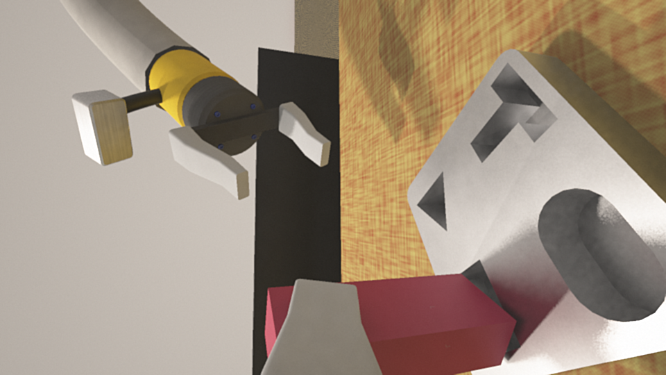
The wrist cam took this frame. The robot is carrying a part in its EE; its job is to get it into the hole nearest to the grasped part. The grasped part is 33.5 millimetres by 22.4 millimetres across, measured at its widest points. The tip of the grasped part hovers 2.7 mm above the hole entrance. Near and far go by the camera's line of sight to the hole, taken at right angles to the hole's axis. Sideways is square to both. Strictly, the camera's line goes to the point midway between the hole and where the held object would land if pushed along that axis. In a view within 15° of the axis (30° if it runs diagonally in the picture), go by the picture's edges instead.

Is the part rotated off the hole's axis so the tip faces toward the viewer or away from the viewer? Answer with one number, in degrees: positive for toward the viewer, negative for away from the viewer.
-2

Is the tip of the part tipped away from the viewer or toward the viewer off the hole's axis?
away

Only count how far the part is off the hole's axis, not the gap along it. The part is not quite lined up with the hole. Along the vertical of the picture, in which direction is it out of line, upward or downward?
Downward

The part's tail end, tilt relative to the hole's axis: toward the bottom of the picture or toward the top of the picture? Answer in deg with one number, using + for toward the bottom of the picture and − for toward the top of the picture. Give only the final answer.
0

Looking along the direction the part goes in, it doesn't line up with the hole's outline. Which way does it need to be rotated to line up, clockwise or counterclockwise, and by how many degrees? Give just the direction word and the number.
clockwise 34

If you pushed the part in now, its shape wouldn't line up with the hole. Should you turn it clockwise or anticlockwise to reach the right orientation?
Turn it clockwise.

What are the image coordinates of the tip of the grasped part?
[479, 315]

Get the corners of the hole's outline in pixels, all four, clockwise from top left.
[450, 281], [479, 259], [521, 347], [481, 360]

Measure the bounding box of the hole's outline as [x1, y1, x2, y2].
[450, 259, 521, 360]

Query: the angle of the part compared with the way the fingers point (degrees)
72°

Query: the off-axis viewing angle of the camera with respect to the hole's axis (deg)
50°

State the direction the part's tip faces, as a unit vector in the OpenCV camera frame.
[0.95, 0.03, 0.32]

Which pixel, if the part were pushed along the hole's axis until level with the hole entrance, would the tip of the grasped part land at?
[484, 314]
